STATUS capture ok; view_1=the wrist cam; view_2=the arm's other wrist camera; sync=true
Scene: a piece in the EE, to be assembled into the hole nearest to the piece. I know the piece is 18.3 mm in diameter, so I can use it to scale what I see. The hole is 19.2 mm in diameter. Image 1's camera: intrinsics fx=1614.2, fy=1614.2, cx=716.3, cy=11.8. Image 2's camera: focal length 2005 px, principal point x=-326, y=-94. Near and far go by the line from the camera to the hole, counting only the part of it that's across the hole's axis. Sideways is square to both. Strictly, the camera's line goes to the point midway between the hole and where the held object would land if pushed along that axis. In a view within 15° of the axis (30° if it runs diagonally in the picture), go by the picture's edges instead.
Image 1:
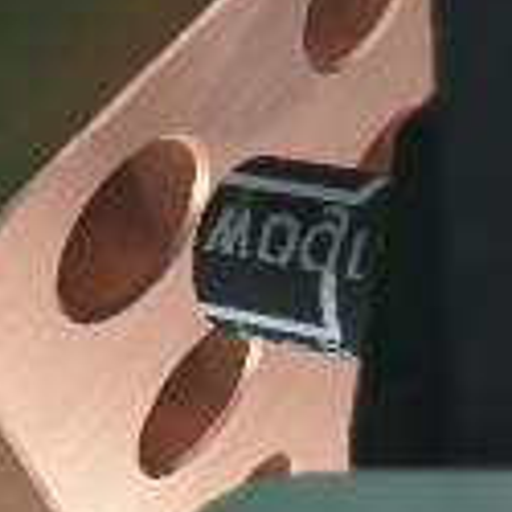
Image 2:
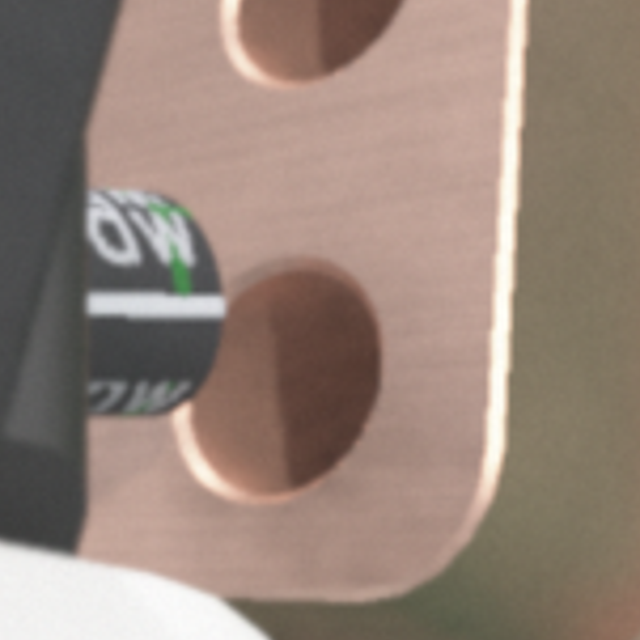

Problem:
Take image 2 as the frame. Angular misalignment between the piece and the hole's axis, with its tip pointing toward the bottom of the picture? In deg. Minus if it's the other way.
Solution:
-21
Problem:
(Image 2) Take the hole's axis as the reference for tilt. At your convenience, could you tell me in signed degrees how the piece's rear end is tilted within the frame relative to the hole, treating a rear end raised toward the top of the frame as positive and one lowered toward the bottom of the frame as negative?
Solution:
-21°
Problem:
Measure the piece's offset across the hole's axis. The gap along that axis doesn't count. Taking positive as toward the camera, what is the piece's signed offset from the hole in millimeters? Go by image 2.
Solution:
-7 mm
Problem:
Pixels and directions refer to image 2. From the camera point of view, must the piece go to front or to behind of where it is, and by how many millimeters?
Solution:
To front, 7 mm
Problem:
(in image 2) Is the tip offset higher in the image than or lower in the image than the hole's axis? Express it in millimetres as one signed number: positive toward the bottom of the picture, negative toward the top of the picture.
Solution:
-1
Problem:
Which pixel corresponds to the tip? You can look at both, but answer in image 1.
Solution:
x=252, y=244
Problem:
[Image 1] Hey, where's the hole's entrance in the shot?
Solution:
x=136, y=229
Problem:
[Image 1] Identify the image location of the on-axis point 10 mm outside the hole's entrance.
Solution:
x=215, y=275
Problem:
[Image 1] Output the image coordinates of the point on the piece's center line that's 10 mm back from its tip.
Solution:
x=332, y=258
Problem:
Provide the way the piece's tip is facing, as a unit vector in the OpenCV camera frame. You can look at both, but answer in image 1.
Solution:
[-0.91, -0.09, 0.41]
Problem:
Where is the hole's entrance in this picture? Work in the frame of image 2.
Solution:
x=273, y=376
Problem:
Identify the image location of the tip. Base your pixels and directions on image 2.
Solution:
x=150, y=303
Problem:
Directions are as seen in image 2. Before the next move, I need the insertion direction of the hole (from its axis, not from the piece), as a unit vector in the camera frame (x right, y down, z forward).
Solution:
[0.77, 0.45, 0.45]
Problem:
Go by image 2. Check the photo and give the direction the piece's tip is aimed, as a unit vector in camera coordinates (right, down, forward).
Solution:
[0.89, 0.11, 0.45]
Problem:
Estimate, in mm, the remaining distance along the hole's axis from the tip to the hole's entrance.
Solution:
9 mm
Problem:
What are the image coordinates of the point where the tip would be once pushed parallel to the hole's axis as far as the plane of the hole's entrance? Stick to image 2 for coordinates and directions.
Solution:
x=220, y=340
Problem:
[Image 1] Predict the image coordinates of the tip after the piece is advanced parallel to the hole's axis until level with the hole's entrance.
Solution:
x=183, y=205
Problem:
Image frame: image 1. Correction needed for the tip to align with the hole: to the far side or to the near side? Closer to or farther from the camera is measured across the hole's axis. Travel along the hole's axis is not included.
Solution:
Near side
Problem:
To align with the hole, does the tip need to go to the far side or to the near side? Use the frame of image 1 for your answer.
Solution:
Near side
